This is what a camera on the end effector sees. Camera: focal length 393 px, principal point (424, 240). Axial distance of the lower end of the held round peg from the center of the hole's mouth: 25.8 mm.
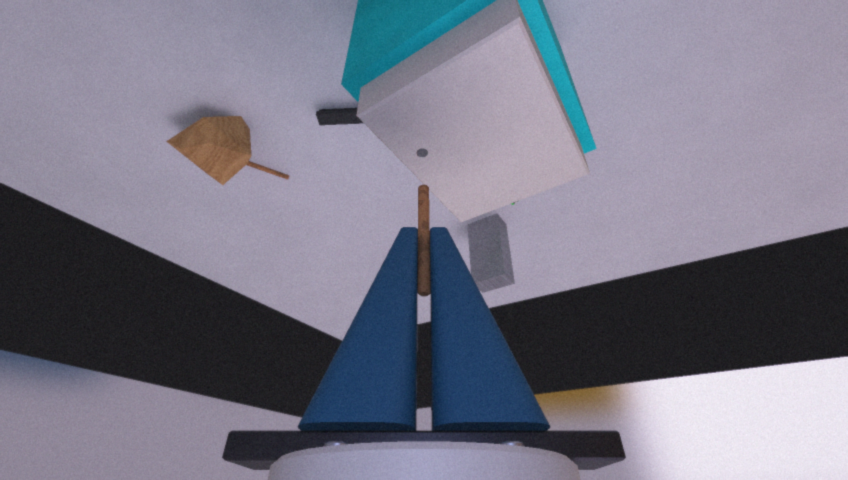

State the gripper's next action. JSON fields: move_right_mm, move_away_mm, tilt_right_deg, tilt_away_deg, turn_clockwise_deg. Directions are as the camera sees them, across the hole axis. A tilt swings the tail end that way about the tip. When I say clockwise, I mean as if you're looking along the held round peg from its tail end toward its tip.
{"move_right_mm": -0.6, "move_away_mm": 7.2, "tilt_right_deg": 0, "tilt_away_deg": 0, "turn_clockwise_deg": 0}
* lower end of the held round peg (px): (423, 187)
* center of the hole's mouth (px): (422, 153)
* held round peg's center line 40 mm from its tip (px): (424, 282)
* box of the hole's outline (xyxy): [416, 148, 428, 157]
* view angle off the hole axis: 43.3°
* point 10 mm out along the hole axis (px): (422, 170)
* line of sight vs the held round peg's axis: 48.1°
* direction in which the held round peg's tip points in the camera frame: [0.00, -0.83, 0.56]
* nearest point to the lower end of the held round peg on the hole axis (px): (421, 199)
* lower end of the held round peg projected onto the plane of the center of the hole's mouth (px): (423, 140)
